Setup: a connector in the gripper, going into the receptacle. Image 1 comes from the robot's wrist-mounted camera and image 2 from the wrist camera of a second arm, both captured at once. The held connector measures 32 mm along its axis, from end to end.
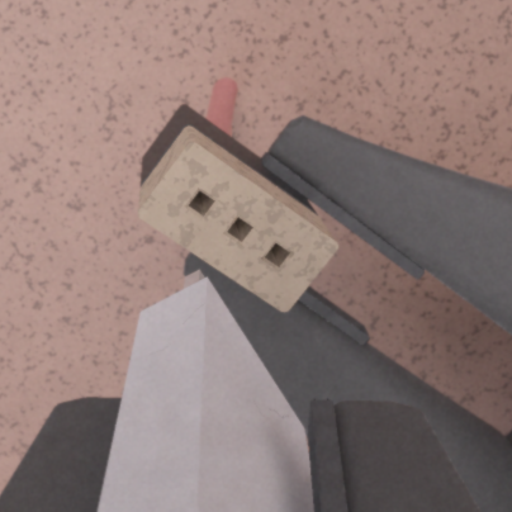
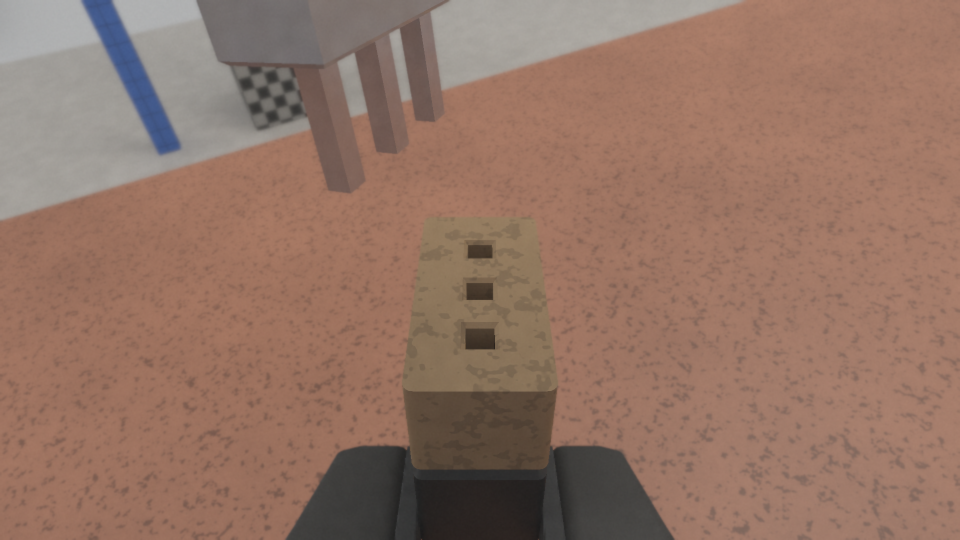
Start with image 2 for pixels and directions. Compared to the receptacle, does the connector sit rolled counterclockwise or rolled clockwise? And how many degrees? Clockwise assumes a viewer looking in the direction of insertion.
clockwise, 23 deg
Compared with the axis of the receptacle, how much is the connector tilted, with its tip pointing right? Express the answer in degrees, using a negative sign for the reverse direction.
6
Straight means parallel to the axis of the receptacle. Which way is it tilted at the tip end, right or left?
right
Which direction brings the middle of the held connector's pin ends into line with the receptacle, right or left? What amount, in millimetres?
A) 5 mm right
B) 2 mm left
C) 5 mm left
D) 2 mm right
A
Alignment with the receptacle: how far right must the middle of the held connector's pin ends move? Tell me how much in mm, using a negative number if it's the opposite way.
5
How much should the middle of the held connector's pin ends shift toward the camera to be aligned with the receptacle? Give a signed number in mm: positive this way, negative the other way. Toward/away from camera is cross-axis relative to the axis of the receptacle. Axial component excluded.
0
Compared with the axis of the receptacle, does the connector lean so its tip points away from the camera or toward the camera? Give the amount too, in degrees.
toward, 3 deg
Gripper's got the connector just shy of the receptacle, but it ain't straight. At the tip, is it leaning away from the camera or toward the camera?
Toward
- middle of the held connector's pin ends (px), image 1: (224, 323)
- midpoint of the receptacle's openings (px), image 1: (240, 230)
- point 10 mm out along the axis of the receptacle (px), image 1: (252, 266)
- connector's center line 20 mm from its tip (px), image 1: (225, 479)
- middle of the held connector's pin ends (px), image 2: (393, 148)
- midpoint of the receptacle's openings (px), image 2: (479, 288)
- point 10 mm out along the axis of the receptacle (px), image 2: (479, 170)
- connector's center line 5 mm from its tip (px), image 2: (376, 67)
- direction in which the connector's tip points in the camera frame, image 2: [0.10, 0.81, 0.58]
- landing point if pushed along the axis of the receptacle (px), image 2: (407, 293)
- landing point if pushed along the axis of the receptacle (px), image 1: (214, 272)
